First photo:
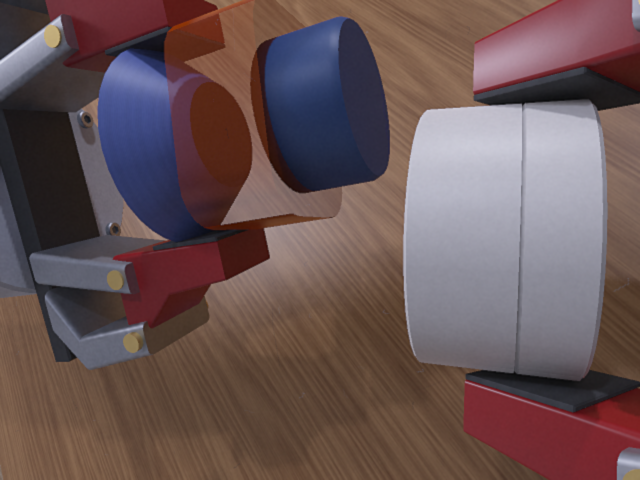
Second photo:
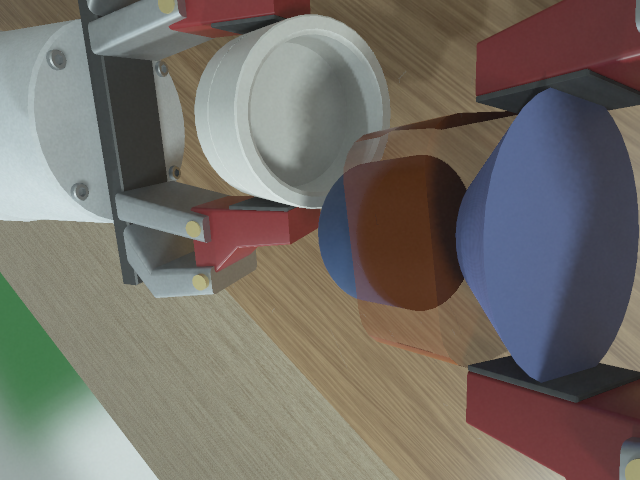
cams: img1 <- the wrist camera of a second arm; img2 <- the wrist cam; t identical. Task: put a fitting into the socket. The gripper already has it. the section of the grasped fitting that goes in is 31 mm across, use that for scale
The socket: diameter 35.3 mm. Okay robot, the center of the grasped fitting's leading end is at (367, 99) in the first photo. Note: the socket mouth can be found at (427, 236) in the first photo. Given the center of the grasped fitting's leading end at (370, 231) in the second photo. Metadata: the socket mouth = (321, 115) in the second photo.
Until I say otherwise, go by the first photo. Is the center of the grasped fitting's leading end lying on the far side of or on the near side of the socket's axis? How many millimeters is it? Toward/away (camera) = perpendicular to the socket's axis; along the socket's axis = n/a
7 mm to the far side

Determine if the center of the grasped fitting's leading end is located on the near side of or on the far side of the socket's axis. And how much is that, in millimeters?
7 mm to the far side

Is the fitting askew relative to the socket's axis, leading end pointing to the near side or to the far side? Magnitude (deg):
1 degree to the near side

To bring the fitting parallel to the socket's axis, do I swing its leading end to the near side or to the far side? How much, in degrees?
1 degree to the far side

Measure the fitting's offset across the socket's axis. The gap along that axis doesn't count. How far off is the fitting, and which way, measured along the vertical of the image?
25 mm toward the top
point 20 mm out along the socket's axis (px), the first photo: (321, 233)
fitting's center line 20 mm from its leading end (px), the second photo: (440, 233)
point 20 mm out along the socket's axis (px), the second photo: (378, 113)
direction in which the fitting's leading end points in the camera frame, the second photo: [-0.58, -0.03, 0.81]
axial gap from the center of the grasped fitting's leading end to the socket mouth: 13 mm
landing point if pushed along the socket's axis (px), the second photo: (338, 223)
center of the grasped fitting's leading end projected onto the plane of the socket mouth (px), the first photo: (434, 94)

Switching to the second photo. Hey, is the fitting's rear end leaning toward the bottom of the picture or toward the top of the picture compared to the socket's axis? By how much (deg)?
9 degrees up

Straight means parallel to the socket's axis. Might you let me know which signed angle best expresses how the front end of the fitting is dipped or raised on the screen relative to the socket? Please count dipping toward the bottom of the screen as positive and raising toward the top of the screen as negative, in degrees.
+9°

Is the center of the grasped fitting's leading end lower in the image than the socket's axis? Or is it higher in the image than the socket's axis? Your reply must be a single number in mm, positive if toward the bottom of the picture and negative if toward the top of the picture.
25

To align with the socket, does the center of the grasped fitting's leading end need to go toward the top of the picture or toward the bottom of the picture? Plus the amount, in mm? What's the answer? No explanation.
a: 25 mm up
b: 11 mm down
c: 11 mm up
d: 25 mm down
a

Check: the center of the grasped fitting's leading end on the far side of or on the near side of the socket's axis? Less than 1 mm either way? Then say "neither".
far side

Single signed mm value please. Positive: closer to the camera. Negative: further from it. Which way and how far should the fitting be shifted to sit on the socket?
9
